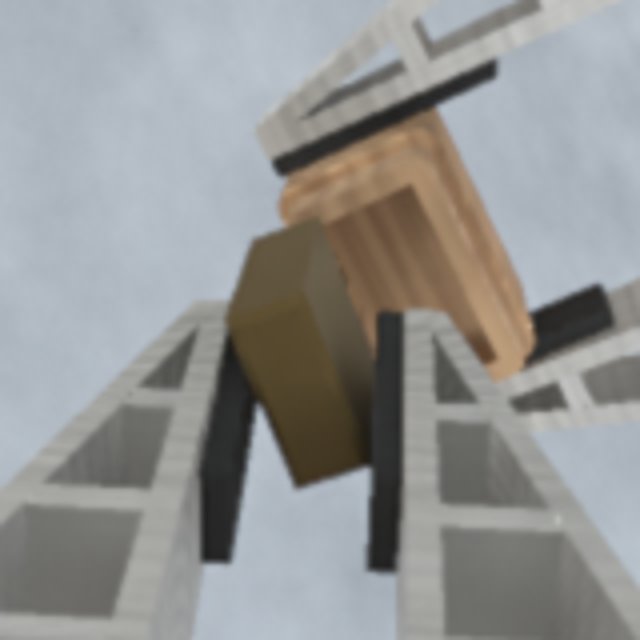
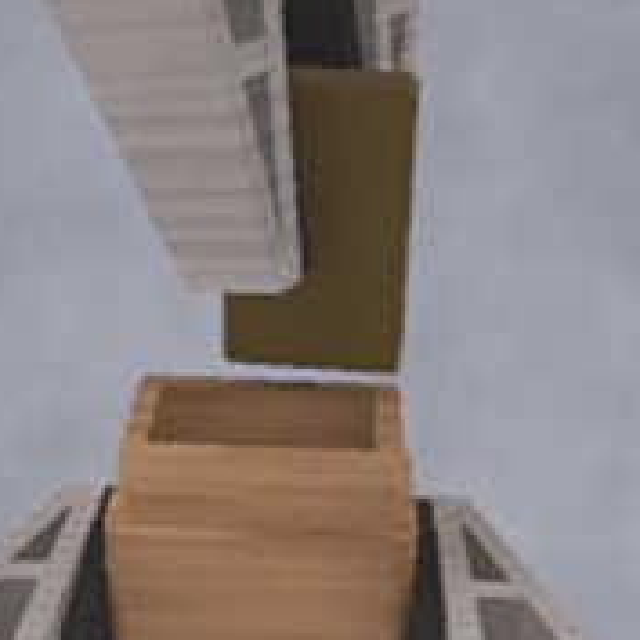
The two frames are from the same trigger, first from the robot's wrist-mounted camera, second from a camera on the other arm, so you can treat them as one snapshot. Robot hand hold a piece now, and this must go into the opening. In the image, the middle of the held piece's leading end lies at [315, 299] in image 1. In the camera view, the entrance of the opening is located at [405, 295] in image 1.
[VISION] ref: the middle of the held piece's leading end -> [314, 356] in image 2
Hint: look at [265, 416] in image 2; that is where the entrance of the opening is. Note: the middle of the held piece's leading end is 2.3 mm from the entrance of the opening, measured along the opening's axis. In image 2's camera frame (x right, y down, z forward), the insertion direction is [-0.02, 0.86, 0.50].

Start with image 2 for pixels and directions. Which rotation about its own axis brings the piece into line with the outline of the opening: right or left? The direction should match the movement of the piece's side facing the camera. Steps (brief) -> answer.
Across its tip, its midline runs from [238, 350] to [391, 362]
Matched to the opening, that would run from [237, 354] to [392, 359]
So it's rolled about 6° left
So: right
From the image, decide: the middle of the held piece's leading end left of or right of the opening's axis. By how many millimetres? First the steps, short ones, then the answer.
Tip at [314, 356], opening at [265, 416]
Gap along the axis ≈ 2.3 mm
Pushed straight in, it lands at [313, 379]
Its miss has a component of 47.0 px right
Scale that way ≈ 11.15 px/mm
Offset = 47.0 / 11.15 = 4.2 mm
So: right, 4.2 mm
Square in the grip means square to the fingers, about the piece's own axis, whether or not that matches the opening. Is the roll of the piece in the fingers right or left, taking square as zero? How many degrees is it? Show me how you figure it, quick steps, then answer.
Across its tip, its midline runs from [238, 350] to [391, 362]
Square in the fingers, that would run from [249, 338] to [383, 375]
So it's rolled about 23° right
So: right, 23 deg
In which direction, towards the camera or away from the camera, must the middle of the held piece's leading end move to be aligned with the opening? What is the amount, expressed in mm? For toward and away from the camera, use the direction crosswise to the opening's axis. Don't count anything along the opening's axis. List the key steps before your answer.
Image 2: tip at [314, 356], opening at [265, 416]
Image 1: tip at [315, 299], opening at [405, 295]
Let g be the gap along the axis, d the offset away from image 2's camera, and s the offset to the right in image 2
s ≈ 4.2 mm
In image 2 it looks 5.6 mm out along the axis: 0.88 g + 0.47 d - 0.01 s = 5.6
In image 1 it looks -8.6 mm across the axis (right is positive): -0.88 d - 0.48 s = -8.6
Solving: g = 2.4 mm, d = 7.5 mm
So: towards, 7.5 mm
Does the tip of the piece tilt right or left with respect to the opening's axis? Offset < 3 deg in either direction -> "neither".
neither
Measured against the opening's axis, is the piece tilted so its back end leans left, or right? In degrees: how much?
0 deg
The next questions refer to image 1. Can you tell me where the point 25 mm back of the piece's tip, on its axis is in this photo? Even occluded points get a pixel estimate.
[299, 395]
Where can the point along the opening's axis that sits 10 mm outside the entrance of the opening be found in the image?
[404, 329]
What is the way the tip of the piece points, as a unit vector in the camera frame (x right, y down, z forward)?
[0.05, -0.28, 0.96]
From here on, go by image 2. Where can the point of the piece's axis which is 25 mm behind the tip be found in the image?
[322, 81]
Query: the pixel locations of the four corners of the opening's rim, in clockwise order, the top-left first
[161, 384], [377, 393], [379, 451], [145, 442]
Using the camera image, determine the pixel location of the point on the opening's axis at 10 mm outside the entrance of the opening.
[267, 311]
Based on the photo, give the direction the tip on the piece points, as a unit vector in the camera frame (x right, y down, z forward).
[-0.02, 0.86, 0.51]
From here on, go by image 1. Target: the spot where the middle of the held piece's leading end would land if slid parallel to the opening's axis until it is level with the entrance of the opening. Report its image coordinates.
[317, 291]
